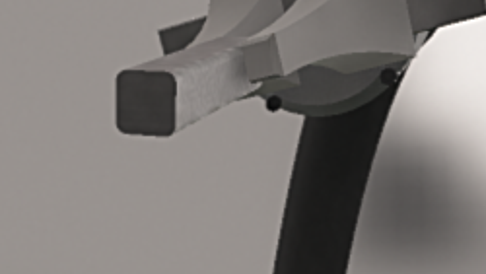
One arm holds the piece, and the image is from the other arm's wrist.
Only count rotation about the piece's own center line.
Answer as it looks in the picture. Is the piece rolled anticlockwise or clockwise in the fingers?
Clockwise
